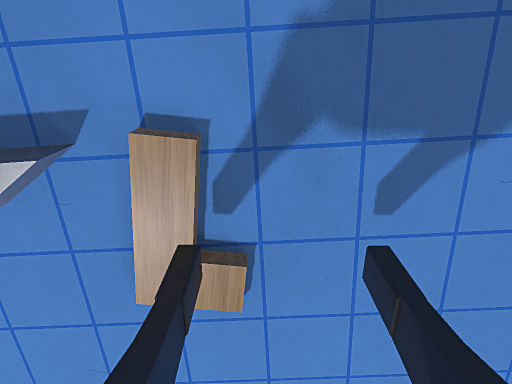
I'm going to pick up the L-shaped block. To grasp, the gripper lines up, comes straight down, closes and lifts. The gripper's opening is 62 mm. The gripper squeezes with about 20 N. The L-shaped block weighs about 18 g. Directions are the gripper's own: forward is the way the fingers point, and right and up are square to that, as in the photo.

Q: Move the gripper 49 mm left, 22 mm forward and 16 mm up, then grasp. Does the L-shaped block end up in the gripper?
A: Yes.

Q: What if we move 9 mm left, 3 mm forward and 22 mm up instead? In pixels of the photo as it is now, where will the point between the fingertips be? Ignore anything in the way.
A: (259, 207)
